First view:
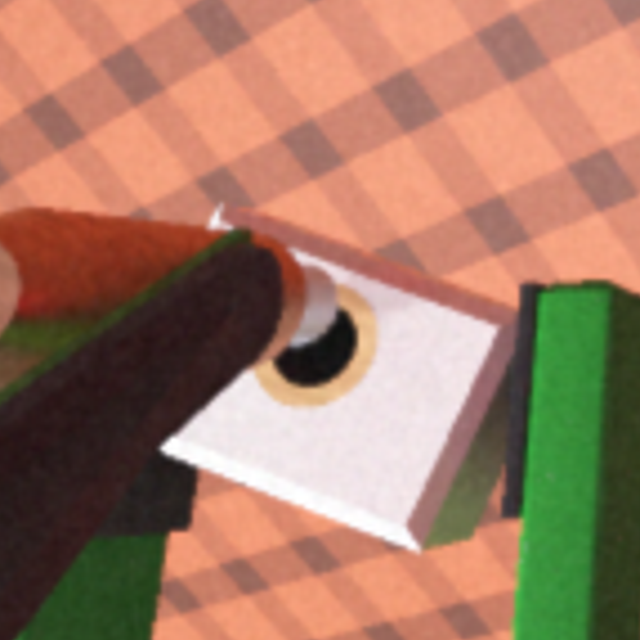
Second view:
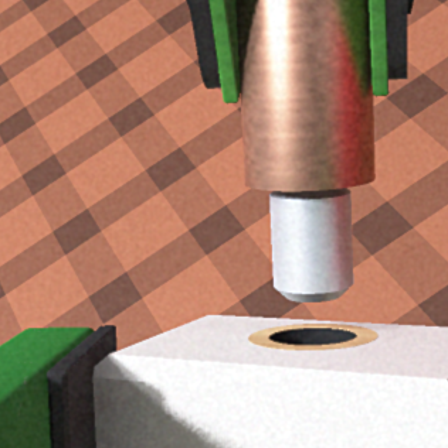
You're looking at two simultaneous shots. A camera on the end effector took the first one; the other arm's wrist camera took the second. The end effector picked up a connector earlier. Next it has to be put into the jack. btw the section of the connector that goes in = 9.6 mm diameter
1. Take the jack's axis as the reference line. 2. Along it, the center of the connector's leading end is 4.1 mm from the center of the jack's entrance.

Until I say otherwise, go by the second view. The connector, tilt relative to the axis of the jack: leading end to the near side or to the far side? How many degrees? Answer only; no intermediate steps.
4° to the far side

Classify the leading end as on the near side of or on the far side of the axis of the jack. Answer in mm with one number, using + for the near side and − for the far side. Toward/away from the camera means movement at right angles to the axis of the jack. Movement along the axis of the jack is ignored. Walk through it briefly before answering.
The second view: leading end at (313, 295), jack at (312, 336)
The first view: leading end at (304, 303), jack at (314, 344)
Let g be the gap along the axis, d the offset away from the second view's camera, and s the offset to the right in the second view
s ≈ 0.3 mm
In the second view it looks 4.9 mm out along the axis: 0.98 g + 0.21 d = 4.9
In the first view it looks -4.5 mm across the axis (down is positive): -0.99 d - 0.15 s = -4.5
Solving: g = 4.0 mm, d = 4.5 mm
=> -4.5

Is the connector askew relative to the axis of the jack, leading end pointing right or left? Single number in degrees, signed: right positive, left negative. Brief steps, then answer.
Leading end at (313, 295)
30 mm back along its center line: (304, 44)
If it were straight, that would be at (305, 44)
The difference has a component of 1.2 px left
At about 8.63 px/mm, that's 1.2 / 8.63 = 0.1 mm
Its tail end leans asin(0.1 / 30) = 0° that way
=> 0
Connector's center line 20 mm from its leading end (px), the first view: (201, 301)
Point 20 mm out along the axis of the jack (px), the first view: (218, 333)
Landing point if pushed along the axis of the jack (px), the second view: (314, 328)
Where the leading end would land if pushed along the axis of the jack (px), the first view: (321, 306)
